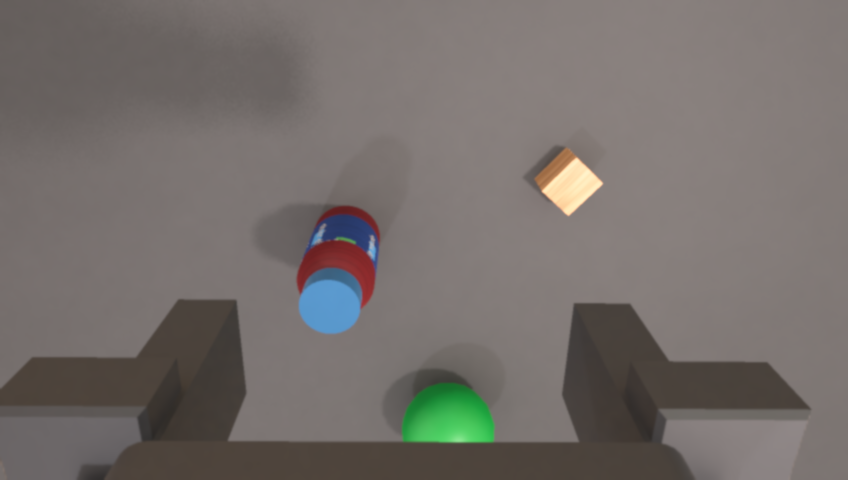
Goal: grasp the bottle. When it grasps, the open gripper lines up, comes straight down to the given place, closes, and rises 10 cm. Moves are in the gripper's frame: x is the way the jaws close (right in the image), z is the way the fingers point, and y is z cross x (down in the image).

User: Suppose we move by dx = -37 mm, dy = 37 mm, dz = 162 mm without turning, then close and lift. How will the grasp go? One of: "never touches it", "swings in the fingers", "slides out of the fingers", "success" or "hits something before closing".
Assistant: never touches it

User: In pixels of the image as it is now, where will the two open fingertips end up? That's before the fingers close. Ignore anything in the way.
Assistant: (257, 225) and (400, 227)
